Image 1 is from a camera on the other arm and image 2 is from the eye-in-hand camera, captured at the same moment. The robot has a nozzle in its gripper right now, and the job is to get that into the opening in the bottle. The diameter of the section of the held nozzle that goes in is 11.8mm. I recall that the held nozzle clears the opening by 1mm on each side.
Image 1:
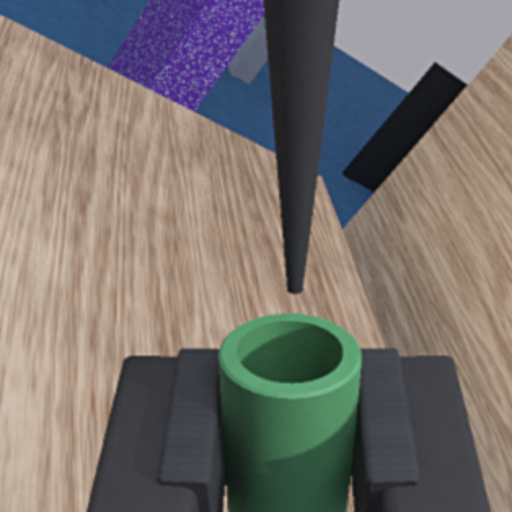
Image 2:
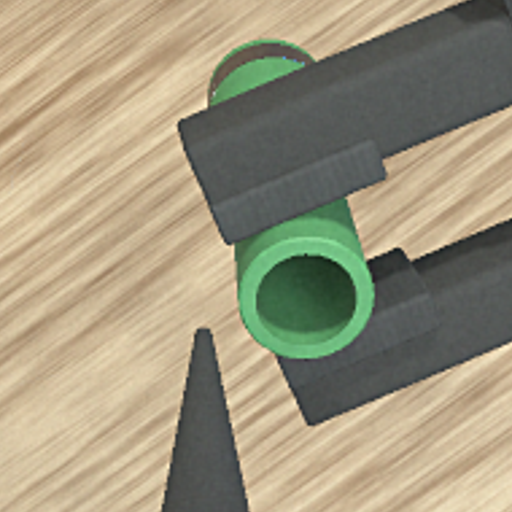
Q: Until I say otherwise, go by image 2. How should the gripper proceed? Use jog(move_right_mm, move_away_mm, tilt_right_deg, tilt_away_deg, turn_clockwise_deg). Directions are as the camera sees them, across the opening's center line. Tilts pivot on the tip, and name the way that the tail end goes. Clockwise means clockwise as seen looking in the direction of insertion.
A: jog(14.4, -3.6, 0, 0, 0)
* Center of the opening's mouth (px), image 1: (290, 350)
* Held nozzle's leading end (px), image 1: (294, 290)
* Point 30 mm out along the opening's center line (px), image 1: (294, 129)
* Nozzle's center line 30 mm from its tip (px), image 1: (299, 91)
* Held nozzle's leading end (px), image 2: (203, 334)
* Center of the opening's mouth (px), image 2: (306, 300)
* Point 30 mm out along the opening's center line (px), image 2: (327, 417)
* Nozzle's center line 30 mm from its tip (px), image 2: (204, 455)
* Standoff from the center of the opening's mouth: 0.2 mm
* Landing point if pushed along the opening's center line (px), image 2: (203, 333)
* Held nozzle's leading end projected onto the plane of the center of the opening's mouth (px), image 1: (294, 291)
